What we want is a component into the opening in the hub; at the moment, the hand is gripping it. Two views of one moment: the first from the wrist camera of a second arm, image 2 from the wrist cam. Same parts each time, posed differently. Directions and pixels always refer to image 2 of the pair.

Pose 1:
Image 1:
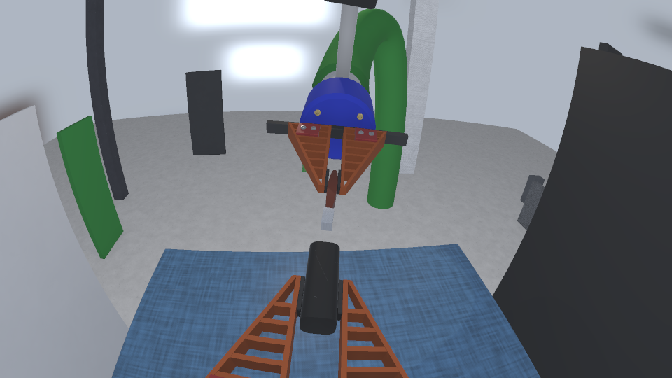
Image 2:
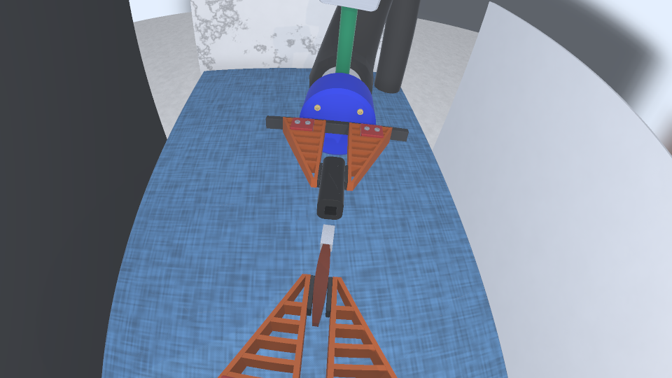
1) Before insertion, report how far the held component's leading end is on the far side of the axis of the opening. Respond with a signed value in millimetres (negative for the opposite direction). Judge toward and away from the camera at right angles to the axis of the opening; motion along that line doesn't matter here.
-3.1
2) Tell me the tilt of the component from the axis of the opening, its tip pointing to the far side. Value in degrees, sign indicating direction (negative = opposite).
0
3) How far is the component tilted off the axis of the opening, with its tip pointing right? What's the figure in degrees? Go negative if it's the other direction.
3
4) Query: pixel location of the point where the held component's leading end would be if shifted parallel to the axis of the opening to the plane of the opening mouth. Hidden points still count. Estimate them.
[330, 206]
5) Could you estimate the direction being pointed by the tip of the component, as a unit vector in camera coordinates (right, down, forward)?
[0.09, -0.66, 0.74]

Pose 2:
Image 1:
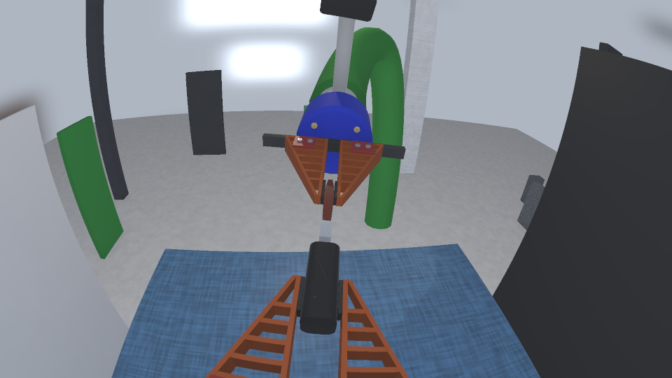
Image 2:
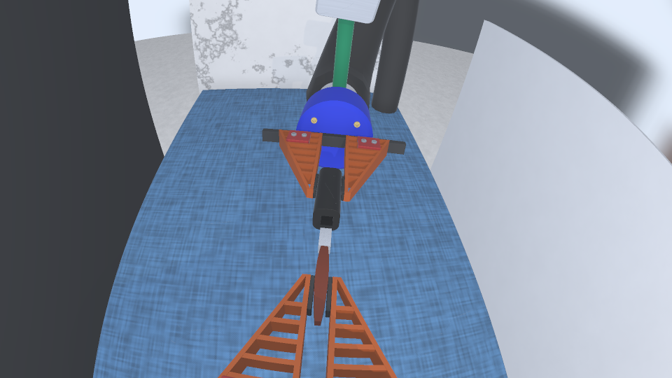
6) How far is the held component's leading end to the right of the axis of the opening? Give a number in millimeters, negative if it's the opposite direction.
0.0
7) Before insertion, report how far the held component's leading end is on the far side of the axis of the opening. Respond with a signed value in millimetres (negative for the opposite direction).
0.0
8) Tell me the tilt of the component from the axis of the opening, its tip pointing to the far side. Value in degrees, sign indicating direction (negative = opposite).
0
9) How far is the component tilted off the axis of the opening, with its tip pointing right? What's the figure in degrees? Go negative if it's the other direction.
0
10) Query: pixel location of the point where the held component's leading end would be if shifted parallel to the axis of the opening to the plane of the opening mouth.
[326, 220]
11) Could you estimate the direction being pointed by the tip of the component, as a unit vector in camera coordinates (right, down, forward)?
[0.04, -0.60, 0.80]

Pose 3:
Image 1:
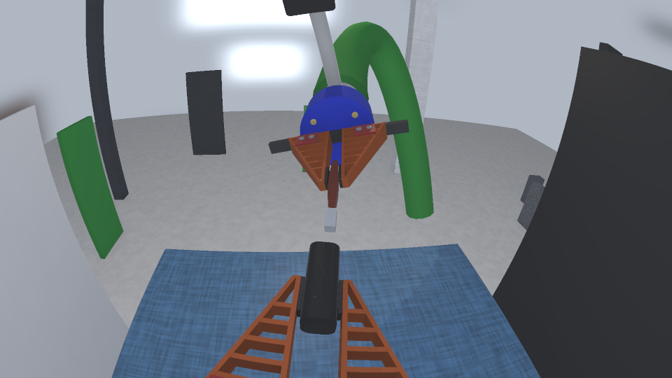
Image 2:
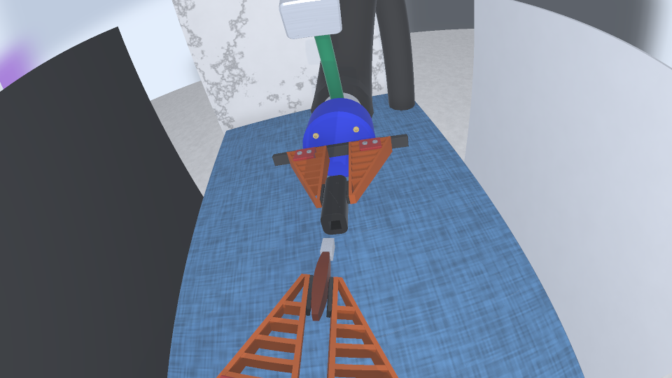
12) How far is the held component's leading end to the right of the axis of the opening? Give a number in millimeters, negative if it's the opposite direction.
-2.6
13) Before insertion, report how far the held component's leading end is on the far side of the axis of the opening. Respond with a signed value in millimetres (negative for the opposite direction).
-1.3
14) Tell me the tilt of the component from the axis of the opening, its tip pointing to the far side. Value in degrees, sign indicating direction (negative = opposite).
11
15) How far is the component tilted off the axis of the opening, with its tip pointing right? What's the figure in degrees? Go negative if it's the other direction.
3
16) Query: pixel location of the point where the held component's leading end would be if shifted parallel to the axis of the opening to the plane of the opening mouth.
[330, 223]
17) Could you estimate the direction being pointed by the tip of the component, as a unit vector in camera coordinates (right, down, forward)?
[0.08, -0.41, 0.91]
